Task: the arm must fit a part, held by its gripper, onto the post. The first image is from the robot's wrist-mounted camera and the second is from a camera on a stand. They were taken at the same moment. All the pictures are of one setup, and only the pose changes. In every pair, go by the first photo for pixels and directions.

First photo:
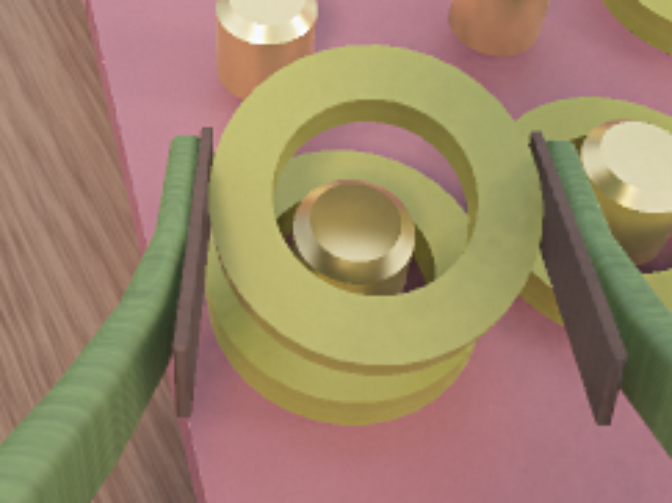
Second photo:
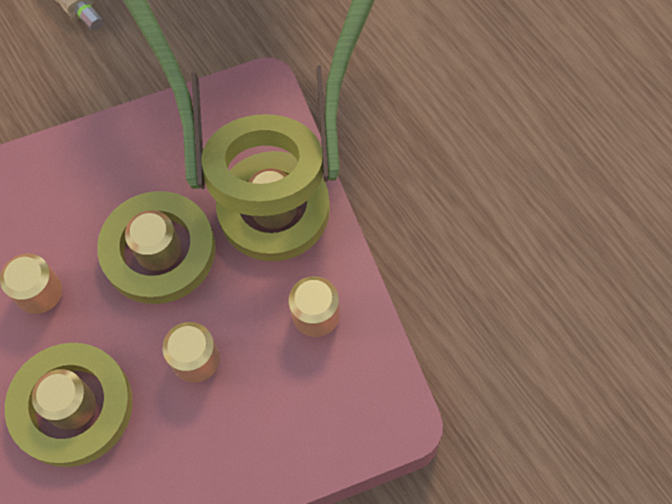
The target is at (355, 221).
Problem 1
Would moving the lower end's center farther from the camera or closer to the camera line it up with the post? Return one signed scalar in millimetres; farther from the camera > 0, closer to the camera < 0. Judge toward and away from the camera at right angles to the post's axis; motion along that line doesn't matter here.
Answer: 2.2
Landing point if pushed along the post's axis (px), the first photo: (364, 238)

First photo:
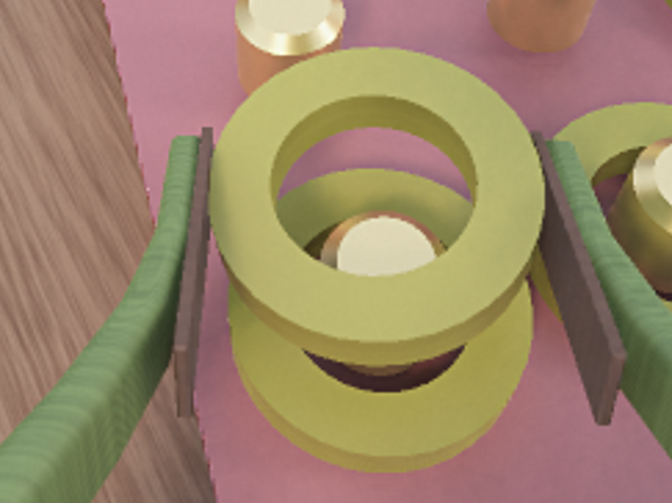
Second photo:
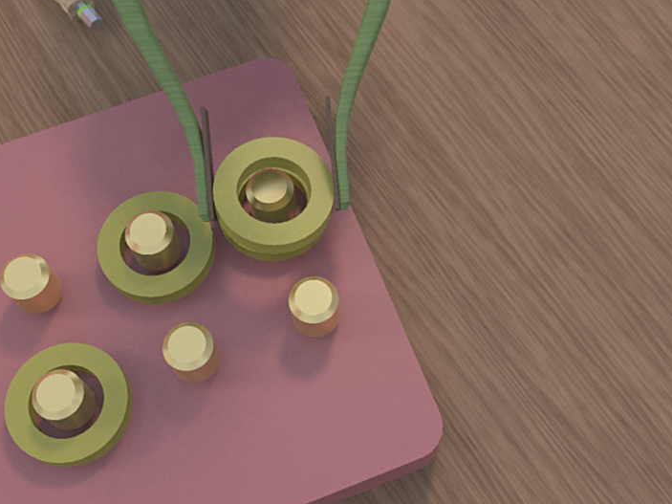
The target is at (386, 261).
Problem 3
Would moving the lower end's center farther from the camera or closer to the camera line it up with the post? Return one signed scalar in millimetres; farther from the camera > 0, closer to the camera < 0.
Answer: -5.2
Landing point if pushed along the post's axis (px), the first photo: (372, 217)

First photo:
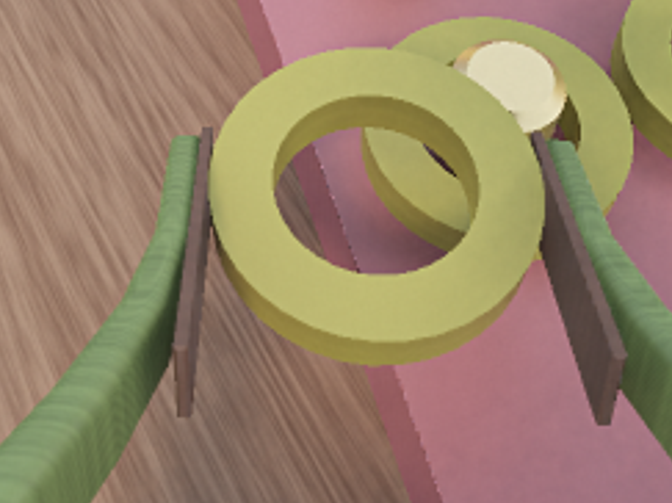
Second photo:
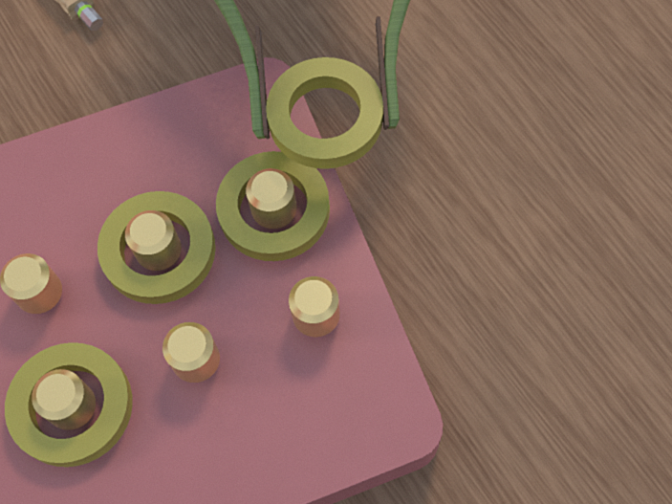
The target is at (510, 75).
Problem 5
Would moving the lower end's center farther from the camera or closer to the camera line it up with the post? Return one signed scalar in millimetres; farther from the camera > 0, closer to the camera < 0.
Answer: 26.4
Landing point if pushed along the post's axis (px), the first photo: (368, 221)

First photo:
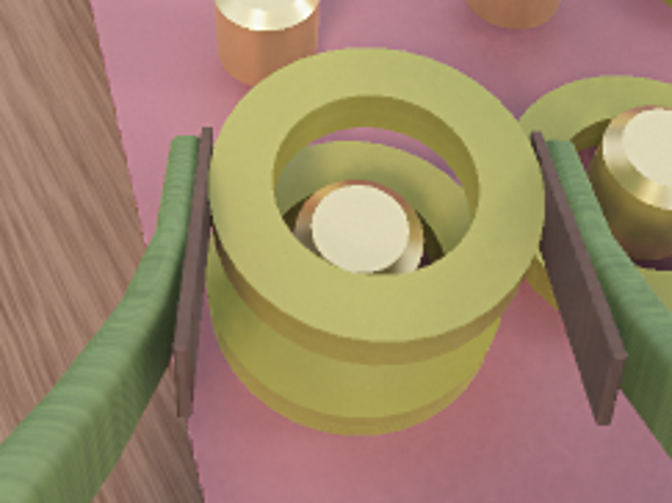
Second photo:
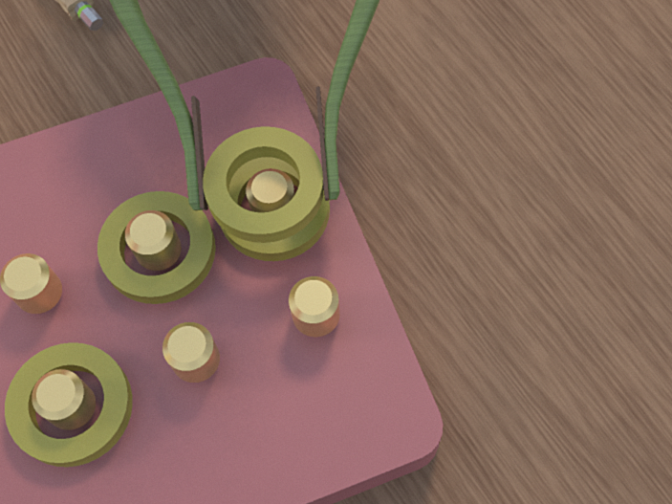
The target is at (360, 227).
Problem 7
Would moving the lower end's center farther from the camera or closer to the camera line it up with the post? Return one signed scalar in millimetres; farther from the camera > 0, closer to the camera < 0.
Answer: -1.7
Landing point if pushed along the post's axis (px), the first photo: (369, 216)

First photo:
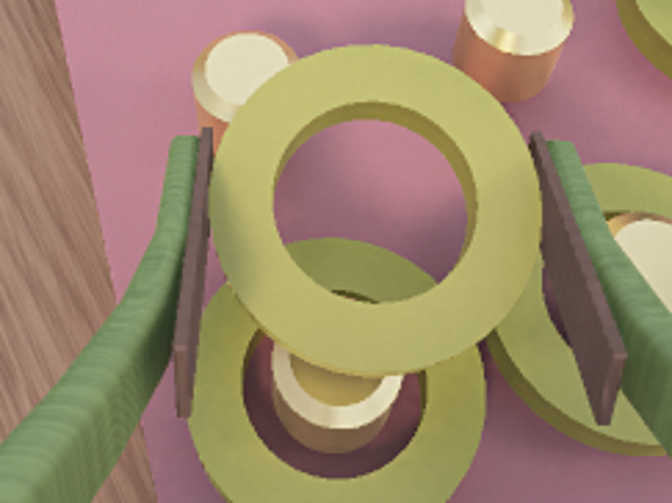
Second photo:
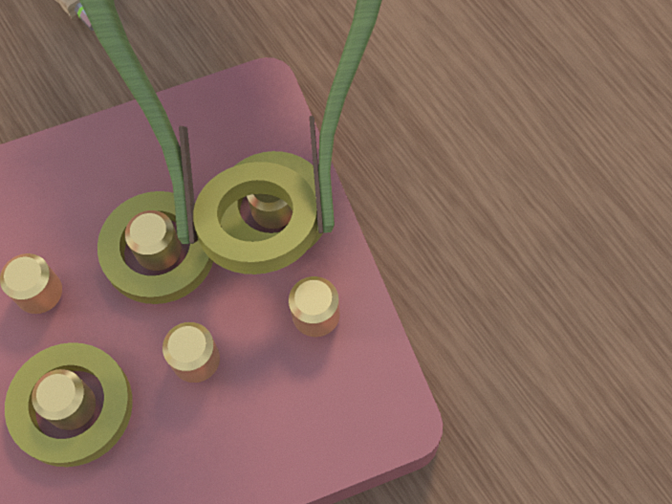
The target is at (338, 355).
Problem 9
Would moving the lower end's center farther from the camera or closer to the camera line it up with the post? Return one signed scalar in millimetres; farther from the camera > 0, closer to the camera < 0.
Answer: -15.6
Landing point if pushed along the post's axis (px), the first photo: (365, 231)

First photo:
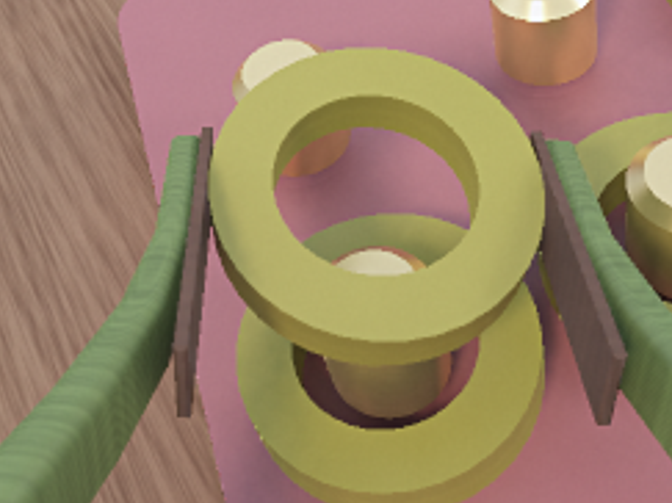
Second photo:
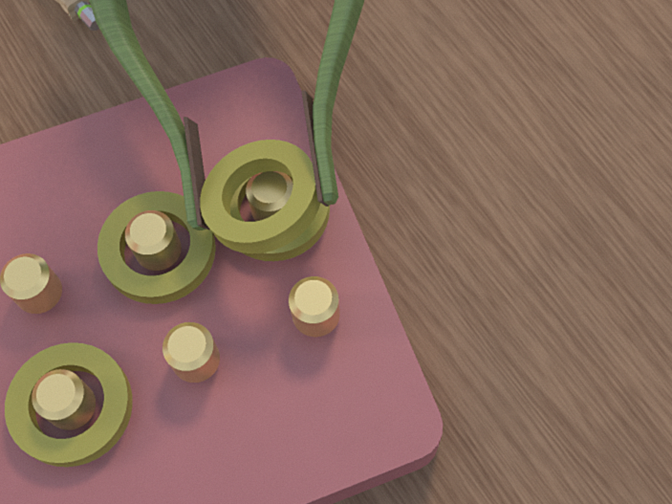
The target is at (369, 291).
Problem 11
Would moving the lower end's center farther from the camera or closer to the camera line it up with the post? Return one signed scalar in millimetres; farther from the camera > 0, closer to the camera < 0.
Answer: -7.3
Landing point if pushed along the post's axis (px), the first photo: (377, 235)
